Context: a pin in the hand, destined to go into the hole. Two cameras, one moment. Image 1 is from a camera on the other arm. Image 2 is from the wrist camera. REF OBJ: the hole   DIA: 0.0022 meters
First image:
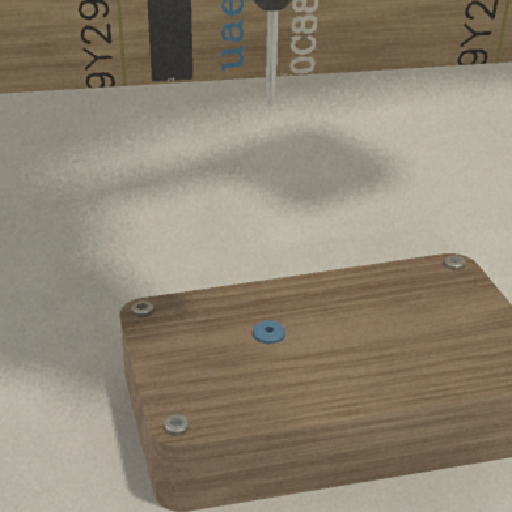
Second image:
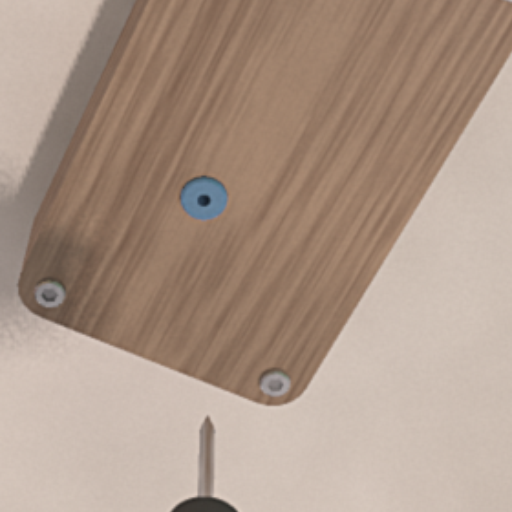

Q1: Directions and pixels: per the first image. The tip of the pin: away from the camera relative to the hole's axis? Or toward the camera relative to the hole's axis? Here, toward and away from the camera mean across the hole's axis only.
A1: toward
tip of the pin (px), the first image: x=270, y=107
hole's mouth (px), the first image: x=269, y=329
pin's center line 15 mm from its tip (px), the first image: x=272, y=24
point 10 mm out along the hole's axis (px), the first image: x=270, y=292
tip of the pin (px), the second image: x=207, y=416
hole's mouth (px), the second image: x=203, y=200
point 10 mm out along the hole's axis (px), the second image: x=203, y=231
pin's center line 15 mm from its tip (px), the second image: x=205, y=497
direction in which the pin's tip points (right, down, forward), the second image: [0.05, -0.43, 0.90]
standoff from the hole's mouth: 53 mm
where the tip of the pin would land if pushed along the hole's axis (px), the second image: x=207, y=212
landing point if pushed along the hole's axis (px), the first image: x=263, y=334
